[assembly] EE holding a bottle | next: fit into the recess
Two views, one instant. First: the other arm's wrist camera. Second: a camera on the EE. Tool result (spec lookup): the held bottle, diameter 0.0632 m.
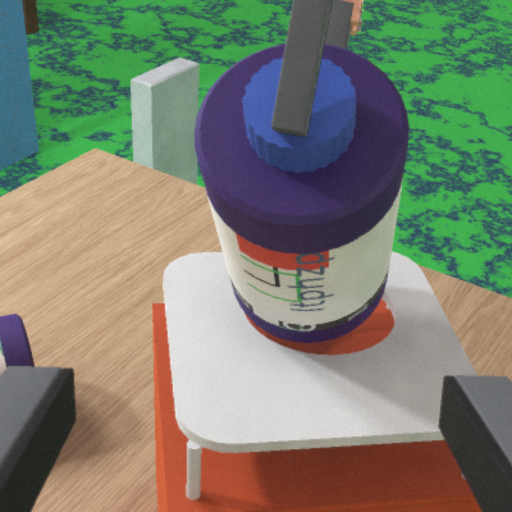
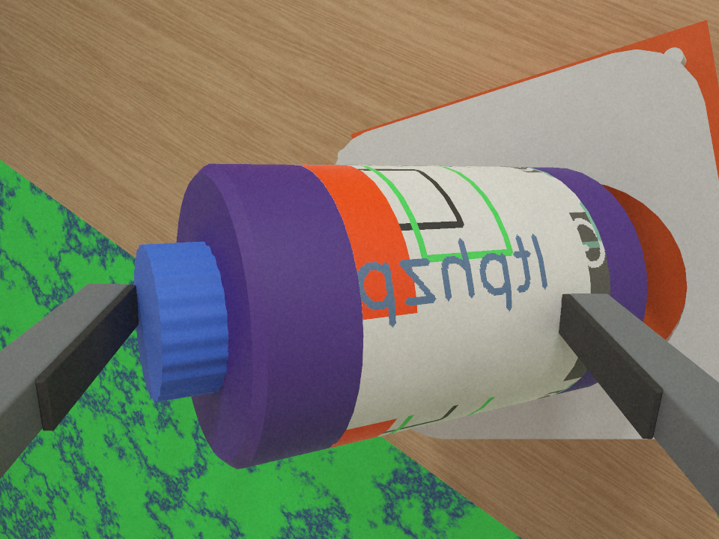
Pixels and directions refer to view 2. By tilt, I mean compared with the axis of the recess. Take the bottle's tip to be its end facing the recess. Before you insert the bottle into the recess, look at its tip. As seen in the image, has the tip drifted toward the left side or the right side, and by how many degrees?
The right side, 32.3 degrees

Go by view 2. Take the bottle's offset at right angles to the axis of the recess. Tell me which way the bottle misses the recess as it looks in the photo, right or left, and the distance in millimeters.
Left, 1.8 millimeters

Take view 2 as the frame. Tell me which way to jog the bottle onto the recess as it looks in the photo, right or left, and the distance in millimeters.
Right, 1.8 millimeters

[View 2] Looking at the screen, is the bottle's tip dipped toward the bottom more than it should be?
Yes

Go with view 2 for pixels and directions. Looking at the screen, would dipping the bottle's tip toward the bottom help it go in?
No

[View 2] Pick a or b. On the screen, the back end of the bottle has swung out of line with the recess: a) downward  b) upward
b

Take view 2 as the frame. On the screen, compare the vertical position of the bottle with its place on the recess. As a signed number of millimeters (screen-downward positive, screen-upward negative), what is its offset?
-6.1 mm

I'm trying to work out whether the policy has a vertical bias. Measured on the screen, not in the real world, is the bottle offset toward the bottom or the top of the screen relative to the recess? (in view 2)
Top
